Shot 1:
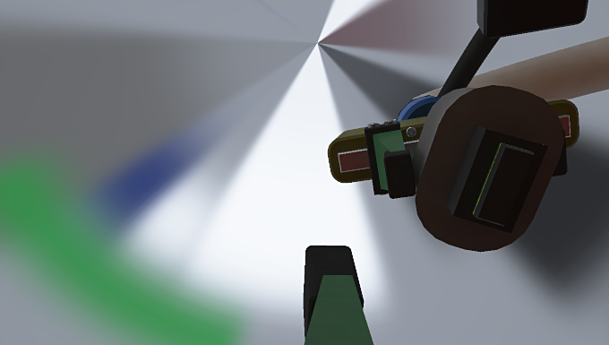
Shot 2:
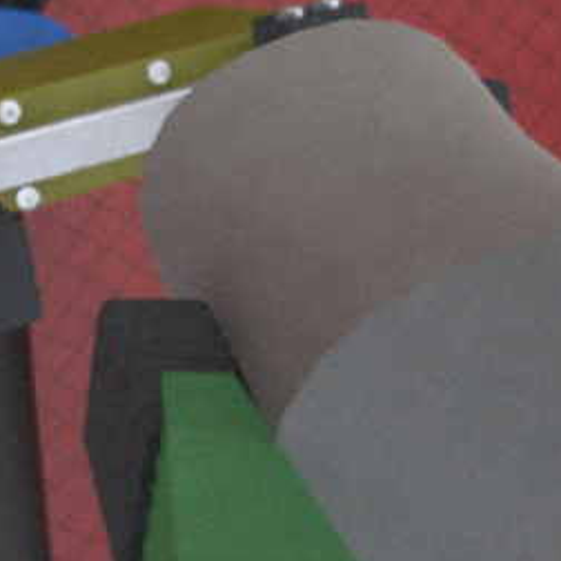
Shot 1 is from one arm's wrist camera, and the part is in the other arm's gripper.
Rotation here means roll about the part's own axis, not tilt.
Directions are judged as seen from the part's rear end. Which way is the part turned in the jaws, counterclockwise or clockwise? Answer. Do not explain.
counterclockwise
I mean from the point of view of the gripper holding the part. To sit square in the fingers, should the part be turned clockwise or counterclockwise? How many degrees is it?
clockwise, 26°
